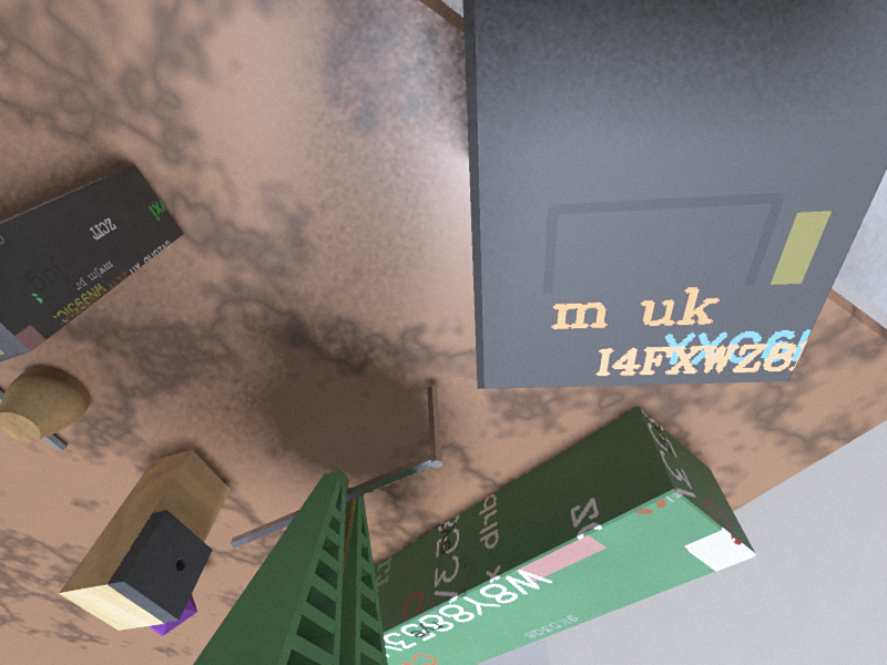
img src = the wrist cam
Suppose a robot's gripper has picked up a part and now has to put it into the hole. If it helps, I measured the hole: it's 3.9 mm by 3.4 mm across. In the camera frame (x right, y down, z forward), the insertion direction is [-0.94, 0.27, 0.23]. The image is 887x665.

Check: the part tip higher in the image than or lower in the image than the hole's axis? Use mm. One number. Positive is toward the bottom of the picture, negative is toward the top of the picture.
-3.2

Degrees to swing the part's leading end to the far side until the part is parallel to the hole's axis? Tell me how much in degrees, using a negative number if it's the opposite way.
-7

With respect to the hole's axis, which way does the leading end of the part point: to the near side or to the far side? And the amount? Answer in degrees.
Far side, 7°

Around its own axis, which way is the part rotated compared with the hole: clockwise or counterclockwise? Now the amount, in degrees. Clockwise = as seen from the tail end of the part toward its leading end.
Can't tell exactly from this view: probably between 17° clockwise and 12° counterclockwise. A closer look or another angle would help.

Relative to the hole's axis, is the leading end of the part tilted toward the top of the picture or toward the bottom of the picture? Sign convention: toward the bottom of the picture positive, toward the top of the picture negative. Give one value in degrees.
9

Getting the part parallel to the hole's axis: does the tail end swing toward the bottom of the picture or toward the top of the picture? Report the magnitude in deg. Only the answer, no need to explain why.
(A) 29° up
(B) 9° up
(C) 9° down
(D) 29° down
C

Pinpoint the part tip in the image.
(234, 542)

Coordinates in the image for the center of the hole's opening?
(181, 564)

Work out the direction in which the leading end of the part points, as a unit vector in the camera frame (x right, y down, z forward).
[-0.86, 0.43, 0.28]

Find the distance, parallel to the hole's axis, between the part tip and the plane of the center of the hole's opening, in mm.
18.8 mm

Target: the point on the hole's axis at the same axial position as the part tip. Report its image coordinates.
(233, 554)

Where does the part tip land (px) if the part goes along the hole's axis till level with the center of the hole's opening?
(182, 552)
